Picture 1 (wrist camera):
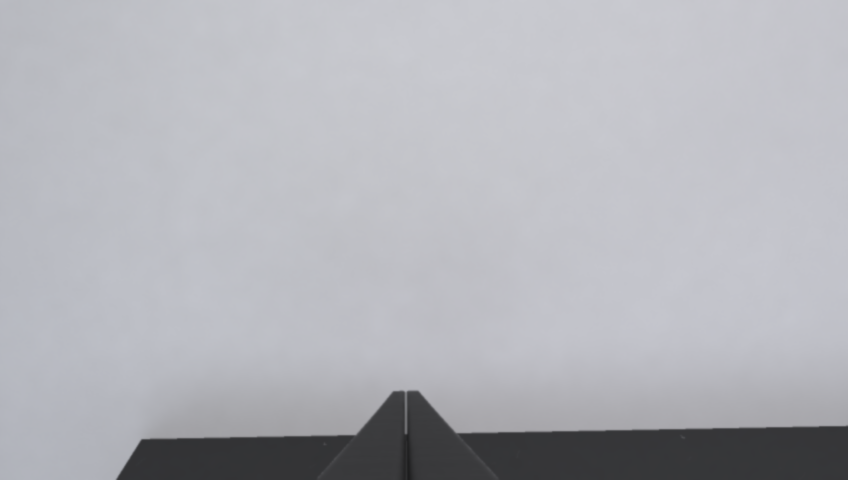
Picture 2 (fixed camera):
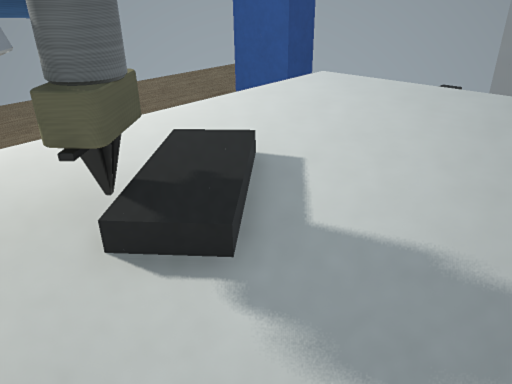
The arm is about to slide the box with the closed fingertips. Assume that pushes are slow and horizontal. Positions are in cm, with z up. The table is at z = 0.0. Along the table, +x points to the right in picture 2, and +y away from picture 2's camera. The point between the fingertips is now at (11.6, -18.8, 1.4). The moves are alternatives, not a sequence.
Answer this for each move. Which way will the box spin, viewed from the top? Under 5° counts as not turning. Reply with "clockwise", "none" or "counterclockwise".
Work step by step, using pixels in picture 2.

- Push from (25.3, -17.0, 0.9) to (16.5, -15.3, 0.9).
Center of mass: (196, 177)
Path: (273, 187) to (177, 180)
The line of the push goes through the center of mass.
That leaves almost no lever to turn it.
Answer: none

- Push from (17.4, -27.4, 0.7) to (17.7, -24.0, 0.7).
Center of mass: (196, 177)
Path: (159, 261) to (173, 233)
Looking along the push, its line passes 0.1 cm left of the center of mass.
That leaves almost no lever to turn it.
Answer: none

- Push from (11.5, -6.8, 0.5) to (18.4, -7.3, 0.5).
Center of mass: (196, 177)
Path: (144, 152) to (206, 153)
Looking along the push, its line passes 8.3 cm left of the center of mass.
Pushing on the left turns it clockwise.
Answer: clockwise
